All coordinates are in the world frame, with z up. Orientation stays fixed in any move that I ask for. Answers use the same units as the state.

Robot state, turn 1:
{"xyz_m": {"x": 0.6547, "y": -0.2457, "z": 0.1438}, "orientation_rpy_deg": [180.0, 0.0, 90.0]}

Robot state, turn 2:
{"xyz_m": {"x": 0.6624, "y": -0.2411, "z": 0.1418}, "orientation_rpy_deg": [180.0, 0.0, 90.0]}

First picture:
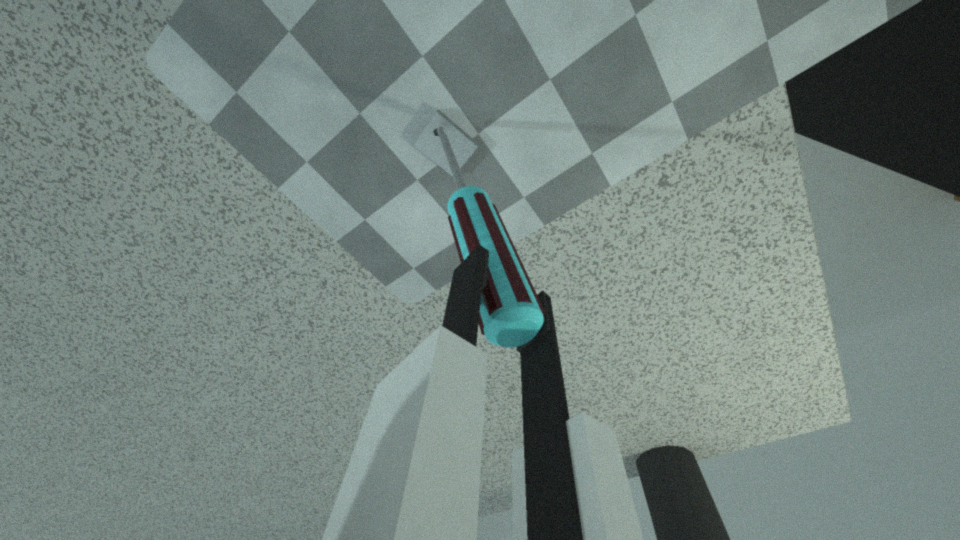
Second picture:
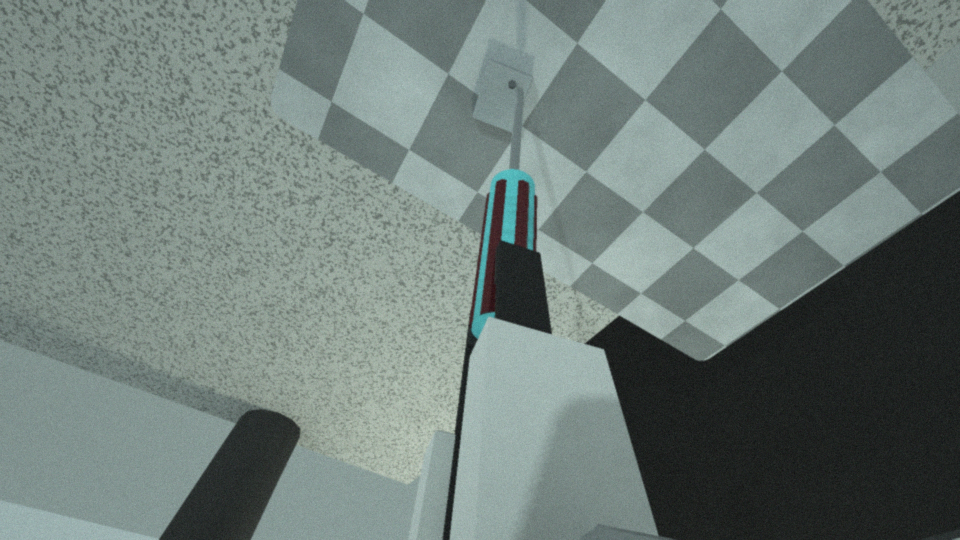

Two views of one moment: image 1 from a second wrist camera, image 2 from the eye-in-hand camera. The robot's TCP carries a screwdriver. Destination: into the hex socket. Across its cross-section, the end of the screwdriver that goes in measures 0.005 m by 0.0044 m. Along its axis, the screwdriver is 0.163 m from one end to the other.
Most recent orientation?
[180.0, 0.0, 90.0]
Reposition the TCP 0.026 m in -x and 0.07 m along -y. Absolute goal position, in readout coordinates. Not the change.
{"x": 0.6364, "y": -0.3111, "z": 0.1418}
